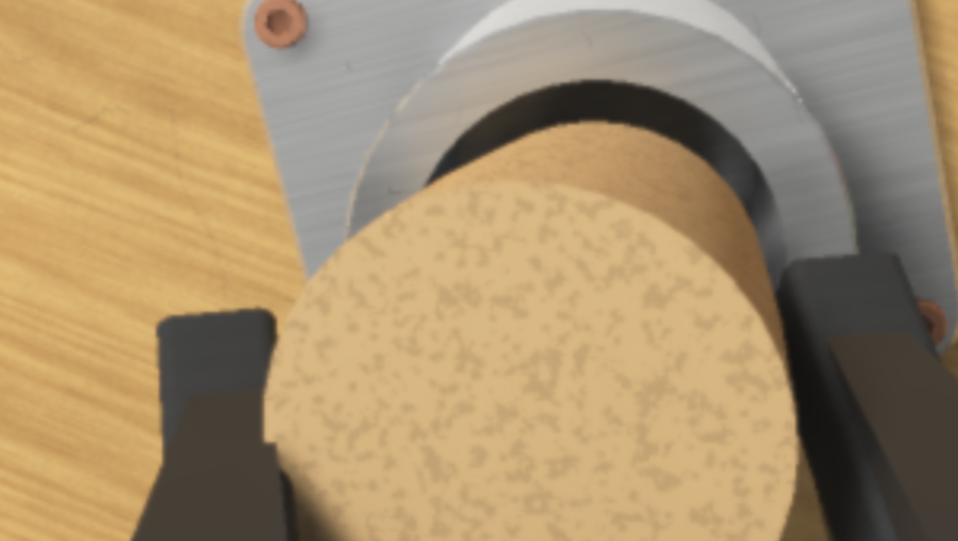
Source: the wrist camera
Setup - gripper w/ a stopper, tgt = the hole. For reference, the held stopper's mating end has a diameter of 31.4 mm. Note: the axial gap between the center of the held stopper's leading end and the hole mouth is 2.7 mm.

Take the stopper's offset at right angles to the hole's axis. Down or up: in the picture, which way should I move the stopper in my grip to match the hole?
up
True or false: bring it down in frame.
False
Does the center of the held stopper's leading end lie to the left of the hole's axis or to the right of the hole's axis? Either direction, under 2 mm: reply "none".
none
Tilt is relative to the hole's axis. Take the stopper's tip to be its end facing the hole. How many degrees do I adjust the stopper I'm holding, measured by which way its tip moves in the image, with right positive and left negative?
-5°
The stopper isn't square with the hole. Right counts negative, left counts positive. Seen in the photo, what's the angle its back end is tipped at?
5°
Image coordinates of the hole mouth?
[592, 268]
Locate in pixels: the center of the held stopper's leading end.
[592, 289]
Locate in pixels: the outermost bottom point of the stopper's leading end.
[584, 445]
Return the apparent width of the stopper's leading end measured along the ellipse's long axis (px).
336
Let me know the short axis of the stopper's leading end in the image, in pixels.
321
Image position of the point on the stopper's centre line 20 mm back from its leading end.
[561, 354]
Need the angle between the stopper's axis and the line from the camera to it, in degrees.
15
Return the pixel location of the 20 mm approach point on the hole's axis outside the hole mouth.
[585, 330]
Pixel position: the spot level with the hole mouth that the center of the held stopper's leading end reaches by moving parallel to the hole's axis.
[593, 281]
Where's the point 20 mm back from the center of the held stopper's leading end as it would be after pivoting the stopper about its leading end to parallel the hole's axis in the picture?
[585, 355]
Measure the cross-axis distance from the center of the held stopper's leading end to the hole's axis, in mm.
1
